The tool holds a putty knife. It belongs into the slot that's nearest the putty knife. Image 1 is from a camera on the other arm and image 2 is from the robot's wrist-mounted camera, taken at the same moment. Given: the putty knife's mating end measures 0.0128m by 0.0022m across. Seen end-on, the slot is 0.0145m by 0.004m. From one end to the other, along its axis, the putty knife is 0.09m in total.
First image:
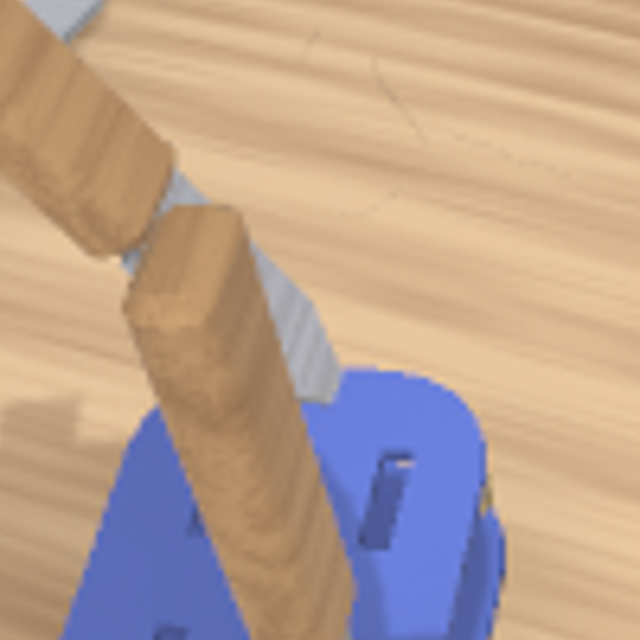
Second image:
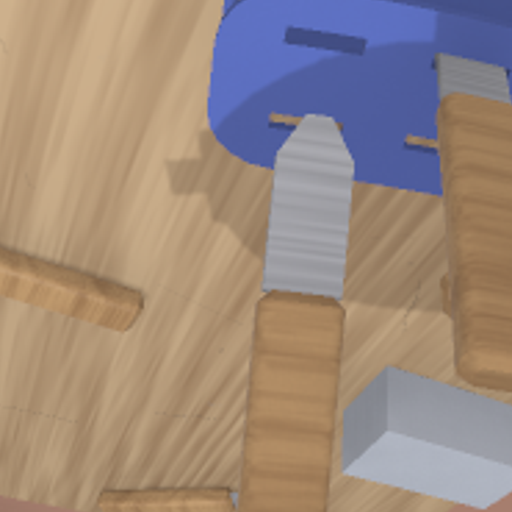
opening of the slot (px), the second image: (325, 40)
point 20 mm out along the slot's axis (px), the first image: (355, 390)
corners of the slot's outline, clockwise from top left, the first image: (382, 449), (414, 451), (388, 550), (355, 548)
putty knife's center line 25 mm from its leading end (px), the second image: (305, 257)
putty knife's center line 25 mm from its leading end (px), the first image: (186, 252)
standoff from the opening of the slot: 19.9 mm

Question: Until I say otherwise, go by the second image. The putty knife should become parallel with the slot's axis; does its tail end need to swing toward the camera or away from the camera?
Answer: toward

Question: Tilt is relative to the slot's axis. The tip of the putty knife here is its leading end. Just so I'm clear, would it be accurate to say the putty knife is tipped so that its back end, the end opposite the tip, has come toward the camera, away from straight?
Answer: No
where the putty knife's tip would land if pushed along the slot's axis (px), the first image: (365, 497)
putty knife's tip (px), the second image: (319, 116)
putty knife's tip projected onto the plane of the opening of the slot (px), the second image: (322, 51)
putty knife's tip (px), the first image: (334, 389)

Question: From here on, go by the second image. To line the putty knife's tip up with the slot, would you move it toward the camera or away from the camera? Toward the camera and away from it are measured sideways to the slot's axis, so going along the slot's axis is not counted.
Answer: toward
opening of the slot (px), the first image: (385, 499)
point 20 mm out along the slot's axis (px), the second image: (322, 105)

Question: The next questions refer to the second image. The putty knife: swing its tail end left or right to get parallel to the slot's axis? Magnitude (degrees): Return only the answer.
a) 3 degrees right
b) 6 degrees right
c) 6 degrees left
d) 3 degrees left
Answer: a

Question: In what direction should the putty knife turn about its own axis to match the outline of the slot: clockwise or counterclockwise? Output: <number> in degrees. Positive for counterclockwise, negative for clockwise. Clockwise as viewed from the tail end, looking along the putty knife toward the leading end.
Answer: 3

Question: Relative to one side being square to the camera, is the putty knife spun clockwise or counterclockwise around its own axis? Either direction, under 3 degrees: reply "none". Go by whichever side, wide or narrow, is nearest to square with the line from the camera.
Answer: clockwise

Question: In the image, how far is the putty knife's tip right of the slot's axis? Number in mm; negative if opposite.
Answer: -0.4

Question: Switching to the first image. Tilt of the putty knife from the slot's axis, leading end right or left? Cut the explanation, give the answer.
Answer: right

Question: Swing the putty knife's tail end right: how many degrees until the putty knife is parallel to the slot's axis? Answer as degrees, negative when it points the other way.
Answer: 26
